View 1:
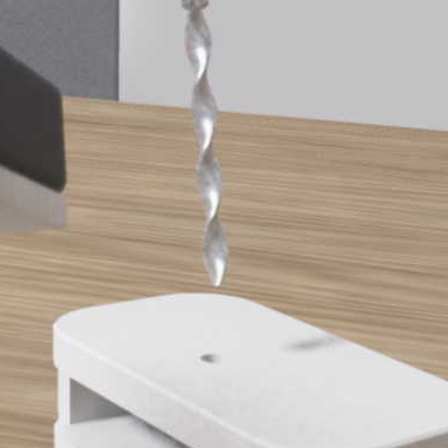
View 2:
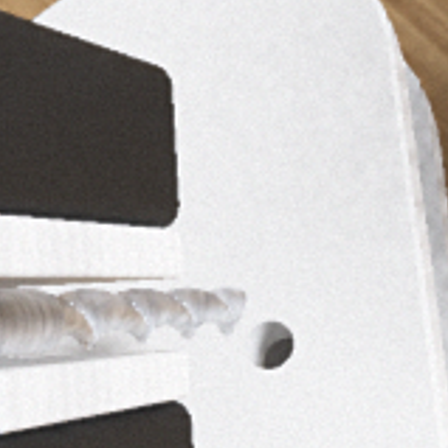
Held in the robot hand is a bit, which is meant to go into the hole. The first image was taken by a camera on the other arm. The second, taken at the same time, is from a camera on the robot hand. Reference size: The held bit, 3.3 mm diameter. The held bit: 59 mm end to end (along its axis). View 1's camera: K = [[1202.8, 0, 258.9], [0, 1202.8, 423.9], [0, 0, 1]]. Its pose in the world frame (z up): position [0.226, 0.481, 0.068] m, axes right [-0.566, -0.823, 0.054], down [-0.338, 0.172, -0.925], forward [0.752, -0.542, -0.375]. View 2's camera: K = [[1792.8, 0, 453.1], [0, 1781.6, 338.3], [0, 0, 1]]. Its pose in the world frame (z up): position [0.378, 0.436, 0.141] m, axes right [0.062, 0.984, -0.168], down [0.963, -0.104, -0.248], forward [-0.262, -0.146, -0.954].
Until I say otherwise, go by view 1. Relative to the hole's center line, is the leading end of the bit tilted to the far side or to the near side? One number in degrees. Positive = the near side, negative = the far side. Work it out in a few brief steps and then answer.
If it were straight, the bit would be seen about 74° from end-on
It's seen about 89° from end-on
Its back end leans 89 - 74 = 15° to the far side, so its leading end points to the near side
Answer: 15
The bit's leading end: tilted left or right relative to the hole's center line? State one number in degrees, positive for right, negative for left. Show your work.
Leading end at [218, 285]
30 mm back along its center line: [197, 28]
If it were straight, that would be at [229, 24]
The difference has a component of 32.8 px left
At about 8.75 px/mm, that's 32.8 / 8.75 = 3.7 mm
Its back end leans asin(3.7 / 30) = 7° that way, so its leading end points right
Answer: 7
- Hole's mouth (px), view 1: [215, 358]
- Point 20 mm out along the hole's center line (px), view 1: [221, 197]
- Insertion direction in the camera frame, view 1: [-0.05, 0.93, 0.38]
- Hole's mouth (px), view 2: [269, 345]
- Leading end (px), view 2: [232, 311]
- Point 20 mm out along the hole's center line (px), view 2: [183, 265]
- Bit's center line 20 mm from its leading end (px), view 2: [126, 316]
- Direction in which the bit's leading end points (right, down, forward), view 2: [0.18, -0.03, 0.98]
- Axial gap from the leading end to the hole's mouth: 9.4 mm
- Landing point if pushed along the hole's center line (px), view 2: [269, 345]
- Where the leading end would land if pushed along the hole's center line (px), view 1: [215, 358]
